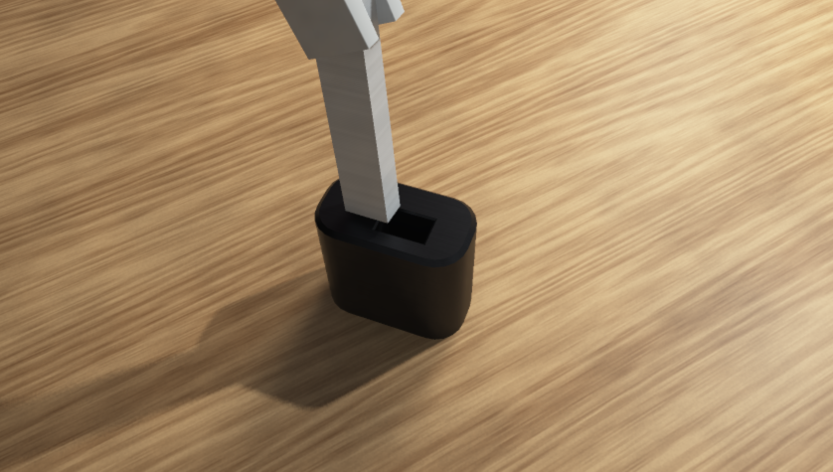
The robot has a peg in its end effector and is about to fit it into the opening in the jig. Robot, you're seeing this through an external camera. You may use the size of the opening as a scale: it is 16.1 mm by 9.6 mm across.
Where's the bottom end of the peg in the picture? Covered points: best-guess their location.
(372, 208)
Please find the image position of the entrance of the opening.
(404, 224)
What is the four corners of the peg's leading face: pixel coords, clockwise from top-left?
(358, 194), (400, 206), (387, 223), (345, 211)
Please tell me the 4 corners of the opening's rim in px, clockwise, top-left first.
(386, 205), (434, 219), (423, 243), (374, 228)
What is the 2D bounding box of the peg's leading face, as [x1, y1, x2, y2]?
[345, 194, 400, 223]
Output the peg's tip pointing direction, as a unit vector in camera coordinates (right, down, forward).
[0.07, 0.70, 0.71]
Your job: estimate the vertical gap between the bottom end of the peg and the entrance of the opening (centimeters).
0.3
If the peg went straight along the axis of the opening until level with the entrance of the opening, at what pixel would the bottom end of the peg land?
(373, 214)
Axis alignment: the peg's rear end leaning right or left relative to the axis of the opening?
left
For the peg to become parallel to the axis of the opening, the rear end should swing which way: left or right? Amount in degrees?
2° right
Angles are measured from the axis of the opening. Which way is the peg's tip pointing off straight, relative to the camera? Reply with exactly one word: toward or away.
toward
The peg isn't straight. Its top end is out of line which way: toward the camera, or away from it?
away
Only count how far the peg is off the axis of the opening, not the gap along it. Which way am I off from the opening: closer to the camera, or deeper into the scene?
Deeper into the scene.
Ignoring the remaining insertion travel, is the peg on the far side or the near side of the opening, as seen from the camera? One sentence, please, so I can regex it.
It is on the far side.
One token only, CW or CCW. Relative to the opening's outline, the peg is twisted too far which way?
CW
